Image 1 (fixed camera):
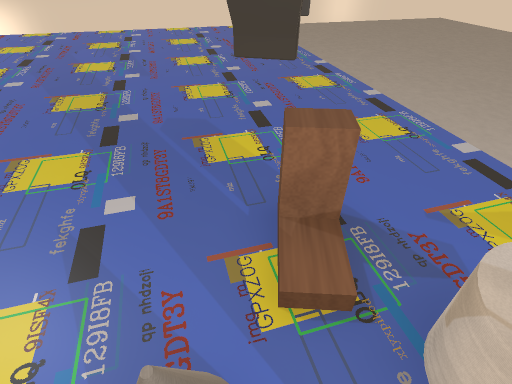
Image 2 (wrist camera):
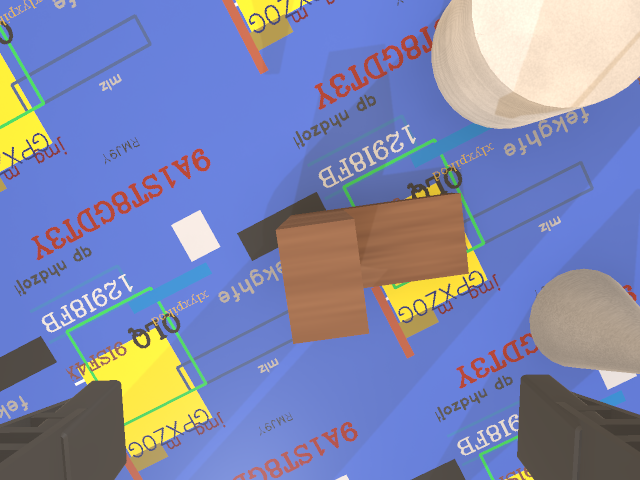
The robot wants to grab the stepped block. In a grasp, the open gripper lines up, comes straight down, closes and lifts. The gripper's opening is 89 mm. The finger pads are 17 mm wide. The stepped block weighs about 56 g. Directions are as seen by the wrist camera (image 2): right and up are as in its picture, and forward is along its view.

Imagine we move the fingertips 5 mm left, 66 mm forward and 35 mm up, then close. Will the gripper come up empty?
No.

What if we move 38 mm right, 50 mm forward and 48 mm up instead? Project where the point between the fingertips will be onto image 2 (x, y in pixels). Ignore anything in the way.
(430, 218)

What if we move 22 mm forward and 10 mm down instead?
(321, 423)

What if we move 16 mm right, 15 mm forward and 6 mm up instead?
(384, 374)

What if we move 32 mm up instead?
(321, 278)

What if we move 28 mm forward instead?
(321, 379)

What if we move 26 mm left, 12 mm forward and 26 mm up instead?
(219, 296)

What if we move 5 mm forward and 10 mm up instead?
(321, 366)
